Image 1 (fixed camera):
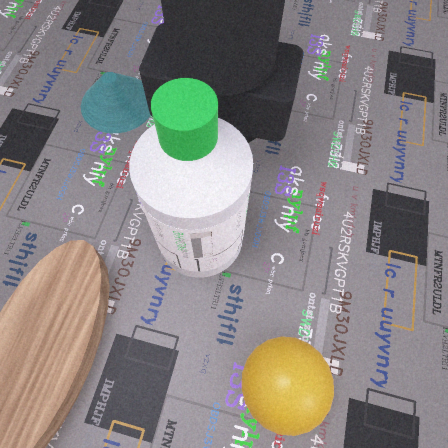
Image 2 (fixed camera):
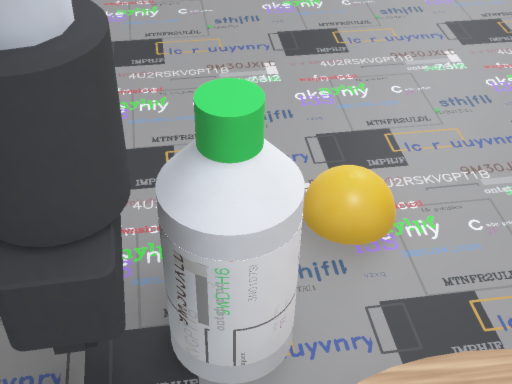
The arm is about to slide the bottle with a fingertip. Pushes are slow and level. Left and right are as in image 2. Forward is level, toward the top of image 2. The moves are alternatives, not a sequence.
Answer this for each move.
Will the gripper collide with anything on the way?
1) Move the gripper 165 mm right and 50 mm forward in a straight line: Yes.
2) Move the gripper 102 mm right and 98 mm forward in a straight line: Yes.
